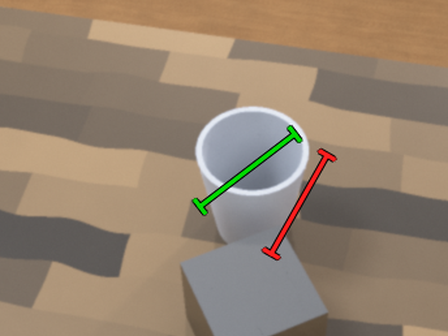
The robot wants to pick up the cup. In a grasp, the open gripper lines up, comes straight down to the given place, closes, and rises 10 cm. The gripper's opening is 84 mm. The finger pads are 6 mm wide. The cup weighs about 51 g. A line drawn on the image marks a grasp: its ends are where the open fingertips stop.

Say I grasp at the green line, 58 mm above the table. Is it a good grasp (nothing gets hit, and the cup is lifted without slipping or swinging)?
Yes
